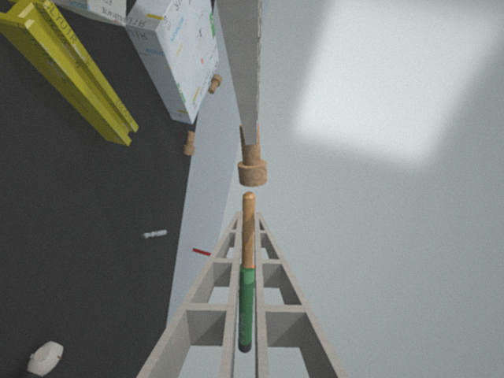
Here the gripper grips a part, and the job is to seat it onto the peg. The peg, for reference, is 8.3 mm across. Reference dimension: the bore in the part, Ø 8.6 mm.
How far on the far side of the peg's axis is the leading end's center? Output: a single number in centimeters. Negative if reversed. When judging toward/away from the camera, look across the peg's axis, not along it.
0.07
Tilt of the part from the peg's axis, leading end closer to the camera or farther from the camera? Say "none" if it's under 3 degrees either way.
none
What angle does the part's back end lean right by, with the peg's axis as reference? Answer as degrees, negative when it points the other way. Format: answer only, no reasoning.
-6
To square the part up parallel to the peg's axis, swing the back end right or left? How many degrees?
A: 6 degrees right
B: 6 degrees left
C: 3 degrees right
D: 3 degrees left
A
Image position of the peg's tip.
(249, 192)
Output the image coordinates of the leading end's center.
(253, 181)
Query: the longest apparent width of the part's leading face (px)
28
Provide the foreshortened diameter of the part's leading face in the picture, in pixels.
11
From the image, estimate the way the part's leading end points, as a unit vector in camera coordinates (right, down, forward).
[0.07, 0.91, 0.41]
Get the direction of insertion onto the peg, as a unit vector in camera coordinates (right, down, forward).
[-0.03, 0.92, 0.39]
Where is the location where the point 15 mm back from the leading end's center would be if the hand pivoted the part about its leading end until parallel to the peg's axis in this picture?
(254, 157)
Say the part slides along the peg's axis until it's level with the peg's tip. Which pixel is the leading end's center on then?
(252, 192)
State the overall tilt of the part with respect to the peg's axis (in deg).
6
